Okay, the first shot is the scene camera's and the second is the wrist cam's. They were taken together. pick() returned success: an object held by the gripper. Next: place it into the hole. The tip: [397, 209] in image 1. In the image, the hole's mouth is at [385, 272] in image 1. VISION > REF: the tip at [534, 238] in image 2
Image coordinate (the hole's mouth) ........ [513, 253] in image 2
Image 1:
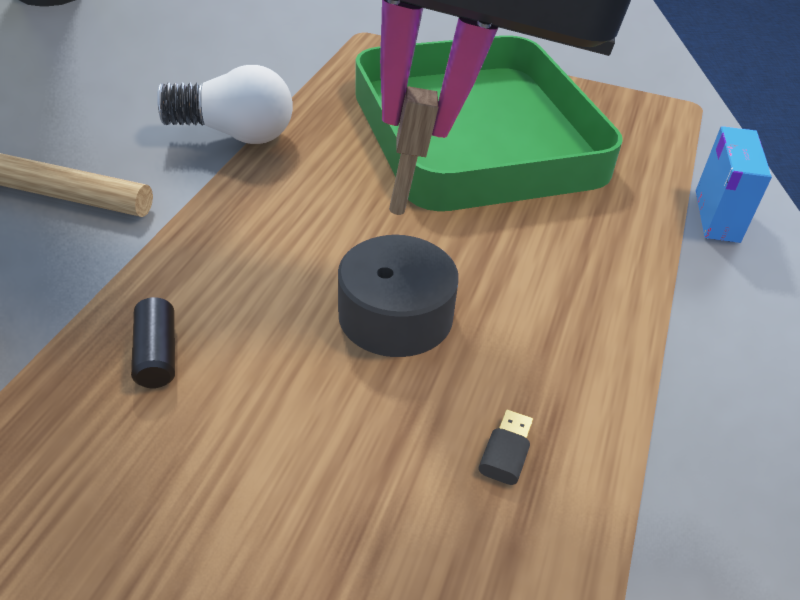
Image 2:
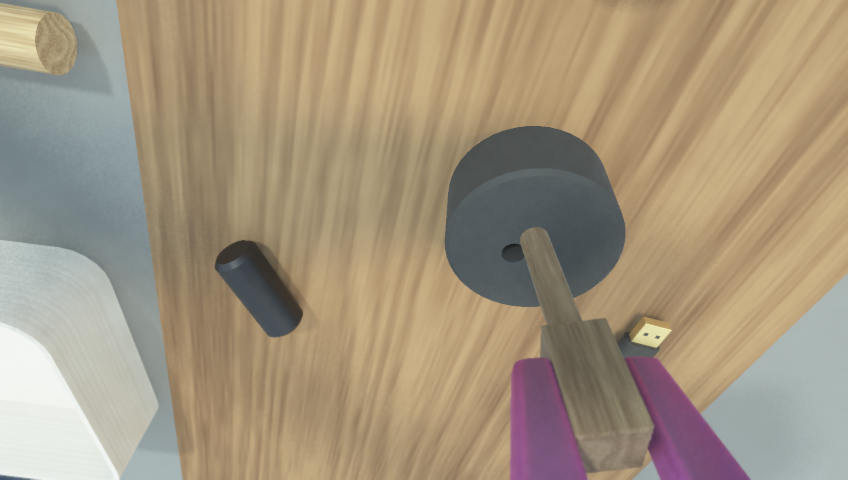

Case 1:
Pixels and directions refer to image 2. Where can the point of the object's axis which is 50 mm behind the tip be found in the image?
[592, 402]

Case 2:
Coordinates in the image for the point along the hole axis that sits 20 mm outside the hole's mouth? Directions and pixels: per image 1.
[386, 239]

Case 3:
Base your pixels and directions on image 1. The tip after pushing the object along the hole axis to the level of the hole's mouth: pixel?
[395, 243]

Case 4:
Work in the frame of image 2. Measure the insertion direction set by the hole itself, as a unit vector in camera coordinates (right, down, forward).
[0.08, -0.62, 0.78]

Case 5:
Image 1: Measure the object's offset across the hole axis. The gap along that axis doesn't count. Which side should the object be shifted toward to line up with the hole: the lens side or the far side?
the lens side

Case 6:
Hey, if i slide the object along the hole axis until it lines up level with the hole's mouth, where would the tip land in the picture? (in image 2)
[527, 195]

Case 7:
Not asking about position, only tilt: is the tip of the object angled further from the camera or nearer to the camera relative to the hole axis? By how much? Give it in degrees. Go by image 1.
Further, 1°

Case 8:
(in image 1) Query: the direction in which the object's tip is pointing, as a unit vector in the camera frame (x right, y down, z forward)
[-0.18, 0.70, 0.70]

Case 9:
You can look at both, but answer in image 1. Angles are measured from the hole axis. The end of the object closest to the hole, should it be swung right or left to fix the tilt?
It should be swung right.

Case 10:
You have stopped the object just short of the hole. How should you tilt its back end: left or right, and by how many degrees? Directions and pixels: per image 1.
Left, 8°

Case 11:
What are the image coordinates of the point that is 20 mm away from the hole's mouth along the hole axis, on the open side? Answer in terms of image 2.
[517, 296]

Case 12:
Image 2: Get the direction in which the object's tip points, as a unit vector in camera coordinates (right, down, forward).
[-0.05, -0.62, 0.78]

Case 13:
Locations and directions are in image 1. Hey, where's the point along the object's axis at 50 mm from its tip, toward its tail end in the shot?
[417, 117]
